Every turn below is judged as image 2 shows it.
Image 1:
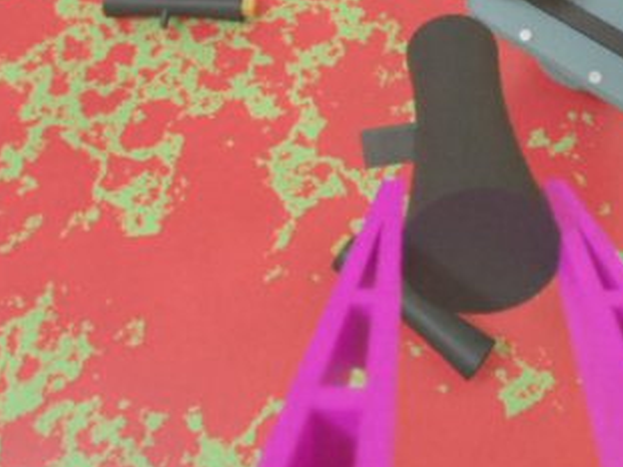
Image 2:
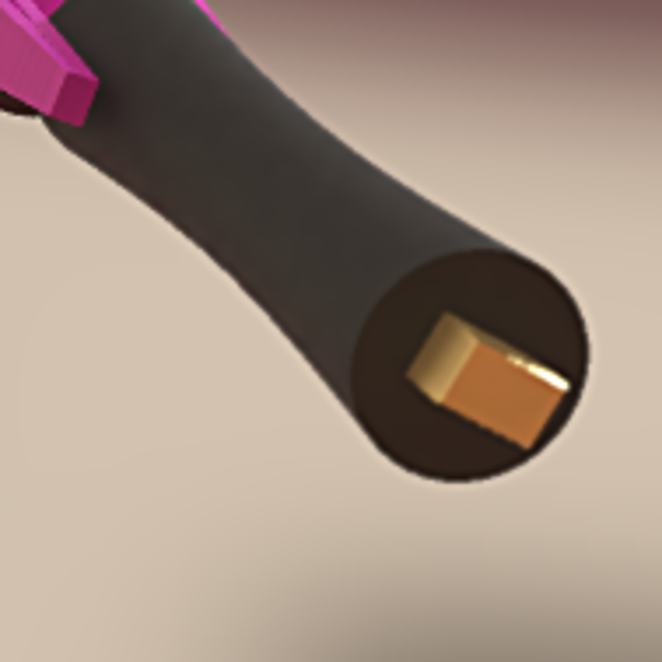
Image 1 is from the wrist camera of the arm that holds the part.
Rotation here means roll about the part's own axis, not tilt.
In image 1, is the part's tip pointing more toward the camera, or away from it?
Away

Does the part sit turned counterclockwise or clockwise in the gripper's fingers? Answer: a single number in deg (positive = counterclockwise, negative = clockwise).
-9

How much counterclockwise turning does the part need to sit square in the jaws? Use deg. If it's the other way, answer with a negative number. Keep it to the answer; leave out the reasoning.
9
